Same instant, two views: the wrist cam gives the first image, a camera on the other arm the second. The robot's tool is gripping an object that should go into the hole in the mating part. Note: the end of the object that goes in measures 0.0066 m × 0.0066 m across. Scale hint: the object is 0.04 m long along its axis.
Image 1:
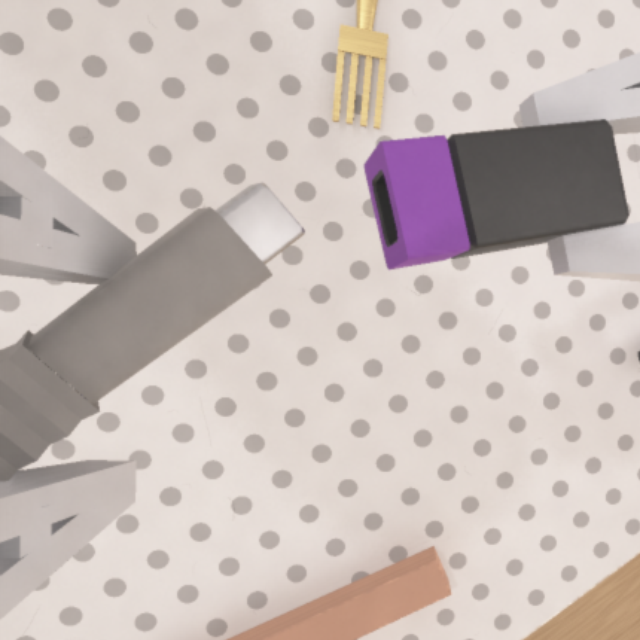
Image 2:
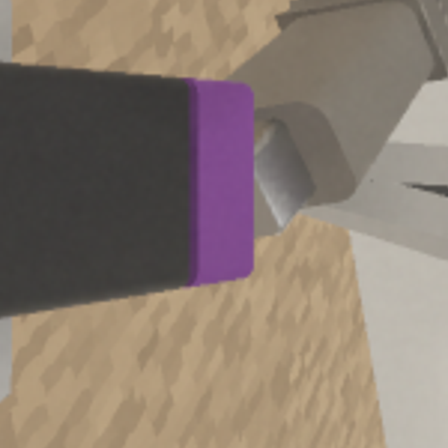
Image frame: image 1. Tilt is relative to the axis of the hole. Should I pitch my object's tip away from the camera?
No.
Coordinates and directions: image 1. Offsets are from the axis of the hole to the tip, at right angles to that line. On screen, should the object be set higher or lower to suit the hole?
lower
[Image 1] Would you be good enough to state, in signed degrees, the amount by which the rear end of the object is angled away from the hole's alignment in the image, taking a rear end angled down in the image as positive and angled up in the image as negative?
+29°
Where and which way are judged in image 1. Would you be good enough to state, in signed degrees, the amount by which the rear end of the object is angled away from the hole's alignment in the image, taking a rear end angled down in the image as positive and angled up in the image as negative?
+29°
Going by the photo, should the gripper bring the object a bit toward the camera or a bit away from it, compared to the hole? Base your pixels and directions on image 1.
A bit toward the camera, 1.3 mm.
